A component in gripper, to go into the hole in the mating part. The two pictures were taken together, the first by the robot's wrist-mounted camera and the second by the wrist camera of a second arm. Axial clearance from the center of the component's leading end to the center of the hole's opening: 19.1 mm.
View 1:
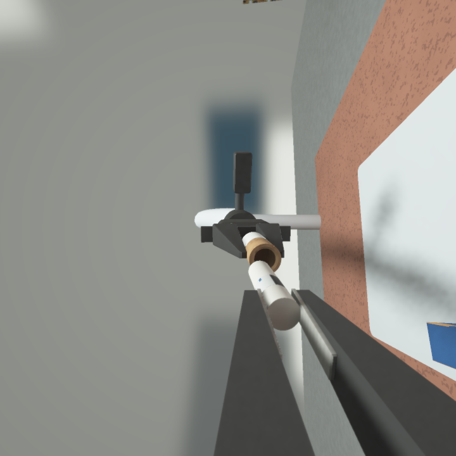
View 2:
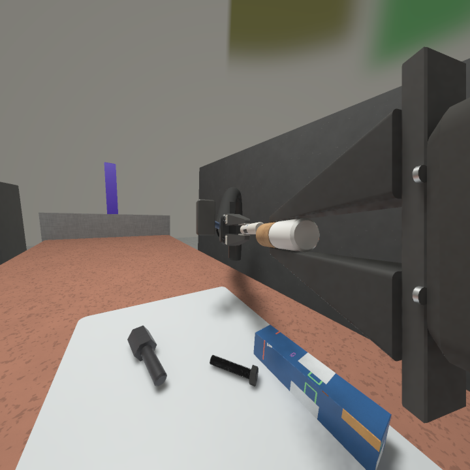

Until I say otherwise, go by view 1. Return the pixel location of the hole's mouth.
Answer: [265, 259]

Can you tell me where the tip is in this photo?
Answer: [259, 270]

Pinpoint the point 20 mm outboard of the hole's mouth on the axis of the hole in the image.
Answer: [271, 267]

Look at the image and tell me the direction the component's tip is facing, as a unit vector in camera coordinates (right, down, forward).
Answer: [-0.04, -0.12, 0.99]

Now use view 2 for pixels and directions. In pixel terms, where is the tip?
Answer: [260, 228]

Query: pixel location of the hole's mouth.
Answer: [266, 235]

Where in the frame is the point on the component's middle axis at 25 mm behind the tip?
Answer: [252, 228]

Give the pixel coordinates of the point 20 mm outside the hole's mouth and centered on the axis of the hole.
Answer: [258, 235]

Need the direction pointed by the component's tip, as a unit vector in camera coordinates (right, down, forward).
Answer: [0.26, 0.00, -0.97]

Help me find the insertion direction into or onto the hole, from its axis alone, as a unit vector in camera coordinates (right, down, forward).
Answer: [0.26, 0.00, -0.97]

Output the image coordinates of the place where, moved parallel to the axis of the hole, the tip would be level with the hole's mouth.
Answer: [268, 227]

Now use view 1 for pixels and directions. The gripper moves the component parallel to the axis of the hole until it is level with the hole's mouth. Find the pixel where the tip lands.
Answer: [254, 262]

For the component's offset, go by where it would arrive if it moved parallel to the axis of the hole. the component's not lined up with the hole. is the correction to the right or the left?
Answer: to the right

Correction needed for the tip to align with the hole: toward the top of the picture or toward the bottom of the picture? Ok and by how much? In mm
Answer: 2 mm up

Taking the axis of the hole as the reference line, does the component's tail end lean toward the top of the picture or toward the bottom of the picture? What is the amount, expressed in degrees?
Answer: 0 degrees
